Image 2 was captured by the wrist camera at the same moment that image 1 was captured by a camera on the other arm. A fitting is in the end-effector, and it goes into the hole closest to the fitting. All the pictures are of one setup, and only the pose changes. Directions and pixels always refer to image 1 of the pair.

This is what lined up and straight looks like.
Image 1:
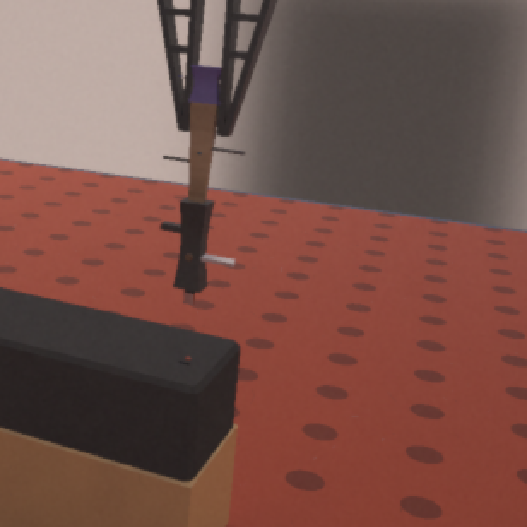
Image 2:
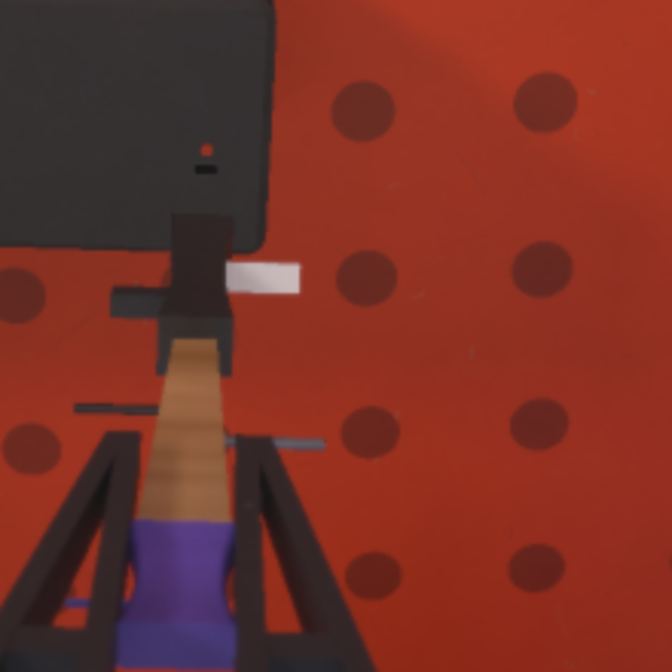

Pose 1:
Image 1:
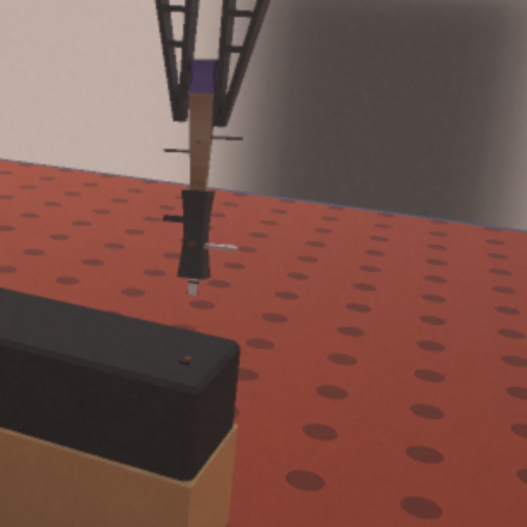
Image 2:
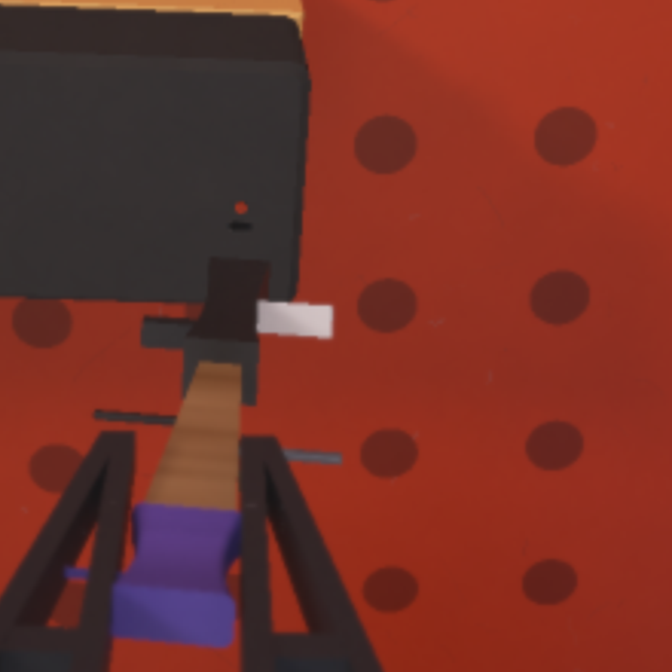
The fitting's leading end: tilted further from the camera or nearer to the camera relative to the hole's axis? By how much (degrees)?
10° nearer
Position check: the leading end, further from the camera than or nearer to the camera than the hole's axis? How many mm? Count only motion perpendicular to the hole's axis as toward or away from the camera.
3.7 mm further
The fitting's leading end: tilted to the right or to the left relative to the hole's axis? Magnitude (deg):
2° right
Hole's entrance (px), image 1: (183, 363)

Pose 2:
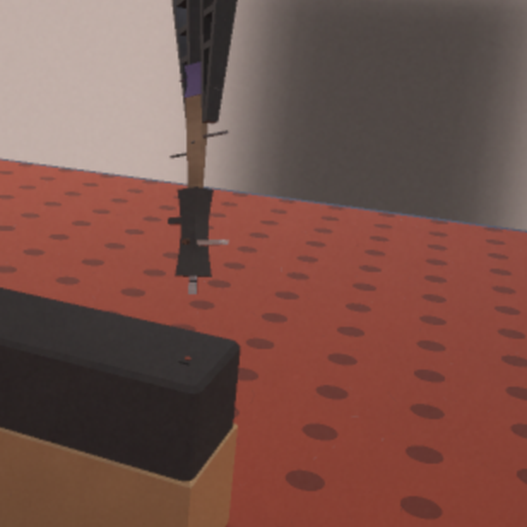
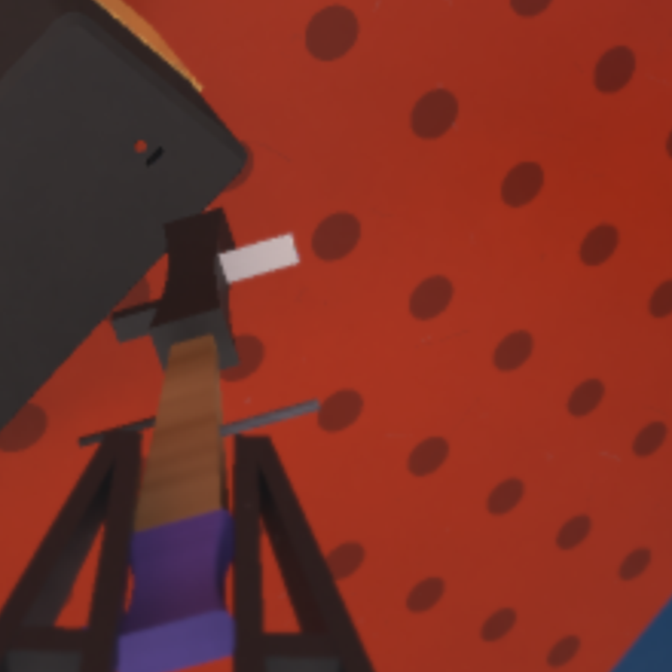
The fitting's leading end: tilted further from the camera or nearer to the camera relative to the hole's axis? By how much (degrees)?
22° nearer
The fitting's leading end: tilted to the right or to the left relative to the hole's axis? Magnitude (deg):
3° right
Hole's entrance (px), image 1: (183, 363)
